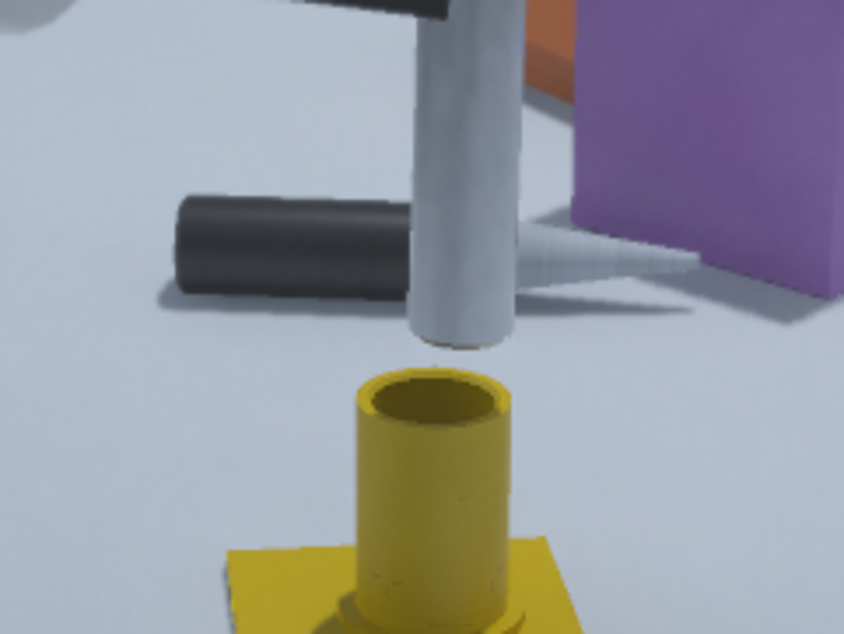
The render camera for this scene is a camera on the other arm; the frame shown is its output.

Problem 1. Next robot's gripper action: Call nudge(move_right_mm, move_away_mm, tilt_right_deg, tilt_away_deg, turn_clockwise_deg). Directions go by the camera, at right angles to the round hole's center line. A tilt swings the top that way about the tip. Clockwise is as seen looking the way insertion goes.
nudge(-3.0, 1.6, -1, -3, 0)
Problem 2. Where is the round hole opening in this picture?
(433, 396)
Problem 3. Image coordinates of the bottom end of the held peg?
(460, 335)
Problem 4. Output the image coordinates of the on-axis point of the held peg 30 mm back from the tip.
(469, 75)
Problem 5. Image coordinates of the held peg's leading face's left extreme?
(416, 333)
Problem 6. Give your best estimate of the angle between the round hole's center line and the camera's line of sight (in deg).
67°
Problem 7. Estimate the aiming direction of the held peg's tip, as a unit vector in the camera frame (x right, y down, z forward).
[-0.02, 0.98, 0.20]
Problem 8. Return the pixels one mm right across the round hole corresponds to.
8.8
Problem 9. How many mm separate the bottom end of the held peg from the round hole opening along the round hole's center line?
8 mm
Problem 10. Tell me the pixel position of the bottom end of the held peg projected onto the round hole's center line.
(434, 329)
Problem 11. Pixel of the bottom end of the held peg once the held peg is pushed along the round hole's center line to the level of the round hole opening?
(460, 403)
